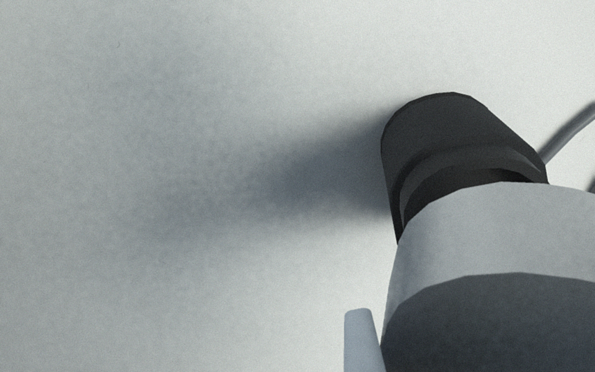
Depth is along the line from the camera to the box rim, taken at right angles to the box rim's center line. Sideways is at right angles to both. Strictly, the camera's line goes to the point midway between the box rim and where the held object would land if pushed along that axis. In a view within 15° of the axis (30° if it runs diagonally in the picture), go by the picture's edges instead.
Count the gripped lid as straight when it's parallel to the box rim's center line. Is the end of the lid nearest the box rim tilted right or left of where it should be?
right
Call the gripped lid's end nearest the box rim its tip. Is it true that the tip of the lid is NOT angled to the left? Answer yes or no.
yes
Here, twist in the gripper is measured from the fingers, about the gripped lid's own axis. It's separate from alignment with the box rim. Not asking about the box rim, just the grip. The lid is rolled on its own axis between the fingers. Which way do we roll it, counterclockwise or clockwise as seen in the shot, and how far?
Counterclockwise, 15°
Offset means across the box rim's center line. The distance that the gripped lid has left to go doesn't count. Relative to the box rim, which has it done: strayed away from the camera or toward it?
toward
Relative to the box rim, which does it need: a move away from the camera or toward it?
away
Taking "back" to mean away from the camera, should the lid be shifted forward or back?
back
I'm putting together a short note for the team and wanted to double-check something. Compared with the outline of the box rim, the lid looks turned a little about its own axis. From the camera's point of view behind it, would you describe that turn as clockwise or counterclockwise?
Clockwise
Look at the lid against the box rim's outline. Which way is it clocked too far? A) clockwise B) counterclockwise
A
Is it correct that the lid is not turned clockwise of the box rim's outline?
No
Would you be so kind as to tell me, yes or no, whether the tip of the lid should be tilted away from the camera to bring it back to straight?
Yes
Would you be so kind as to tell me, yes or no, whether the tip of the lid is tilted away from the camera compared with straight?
No
